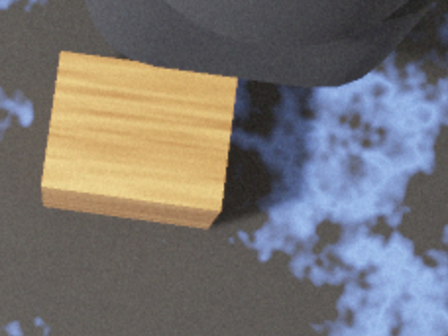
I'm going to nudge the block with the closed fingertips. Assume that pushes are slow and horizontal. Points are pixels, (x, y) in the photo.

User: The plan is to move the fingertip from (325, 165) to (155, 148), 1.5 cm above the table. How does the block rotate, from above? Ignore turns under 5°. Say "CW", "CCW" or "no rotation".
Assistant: no rotation
